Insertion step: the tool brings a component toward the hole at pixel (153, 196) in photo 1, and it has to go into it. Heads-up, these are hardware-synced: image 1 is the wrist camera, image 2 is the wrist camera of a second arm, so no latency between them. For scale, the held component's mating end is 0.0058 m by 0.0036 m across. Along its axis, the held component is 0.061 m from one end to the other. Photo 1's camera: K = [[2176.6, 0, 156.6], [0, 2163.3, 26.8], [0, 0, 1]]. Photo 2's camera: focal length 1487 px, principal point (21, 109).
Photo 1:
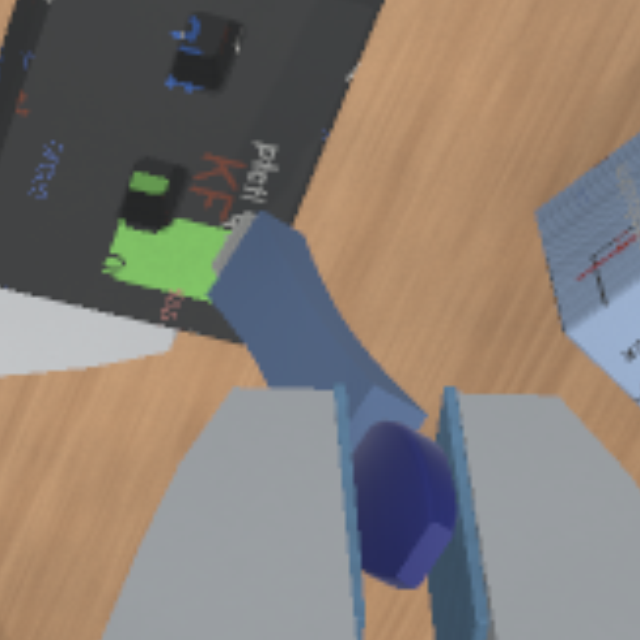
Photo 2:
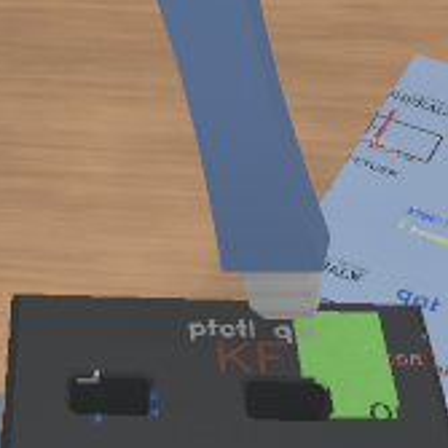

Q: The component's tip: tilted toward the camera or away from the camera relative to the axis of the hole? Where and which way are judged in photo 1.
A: Away
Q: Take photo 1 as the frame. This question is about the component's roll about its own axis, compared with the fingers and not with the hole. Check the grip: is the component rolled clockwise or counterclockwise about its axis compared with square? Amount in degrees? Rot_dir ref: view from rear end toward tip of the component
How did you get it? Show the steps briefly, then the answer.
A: Across its tip, its midline runs from (229, 263) to (255, 222)
Square in the fingers, that would run from (241, 266) to (243, 219)
So it's rolled about 30° clockwise
So: Clockwise, 30°
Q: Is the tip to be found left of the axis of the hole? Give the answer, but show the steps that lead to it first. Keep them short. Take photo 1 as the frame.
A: Tip at (242, 242), hole at (153, 196)
Gap along the axis ≈ 2.5 mm
Pushed straight in, it lands at (239, 227)
Its miss has a component of 82.7 px right
Scale that way ≈ 11.75 px/mm
Offset = 82.7 / 11.75 = 7.0 mm
So: No
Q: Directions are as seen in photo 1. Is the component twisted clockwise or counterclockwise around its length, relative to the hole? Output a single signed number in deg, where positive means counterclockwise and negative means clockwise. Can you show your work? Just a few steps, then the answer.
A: Across its tip, its midline runs from (229, 263) to (255, 222)
Matched to the hole, that would run from (235, 265) to (249, 219)
So it's rolled about 16° clockwise
So: -16
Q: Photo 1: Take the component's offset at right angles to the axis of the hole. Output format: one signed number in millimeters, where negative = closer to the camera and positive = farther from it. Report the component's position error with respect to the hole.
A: 4.0
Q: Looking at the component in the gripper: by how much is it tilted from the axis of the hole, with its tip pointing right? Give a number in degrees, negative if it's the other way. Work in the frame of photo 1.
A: -7
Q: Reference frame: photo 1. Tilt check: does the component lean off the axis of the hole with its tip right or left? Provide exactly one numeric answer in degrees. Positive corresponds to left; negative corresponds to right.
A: +7
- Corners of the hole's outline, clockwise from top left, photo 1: (140, 158), (190, 170), (166, 233), (117, 221)
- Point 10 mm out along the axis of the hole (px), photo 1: (158, 261)
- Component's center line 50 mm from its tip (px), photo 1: (379, 477)
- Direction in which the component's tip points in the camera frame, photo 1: [-0.13, -0.20, 0.97]
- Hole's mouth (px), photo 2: (287, 398)
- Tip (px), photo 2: (290, 308)
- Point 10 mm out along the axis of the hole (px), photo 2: (300, 305)
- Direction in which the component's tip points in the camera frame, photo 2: [0.29, 0.80, 0.53]
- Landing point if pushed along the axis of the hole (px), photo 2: (287, 330)
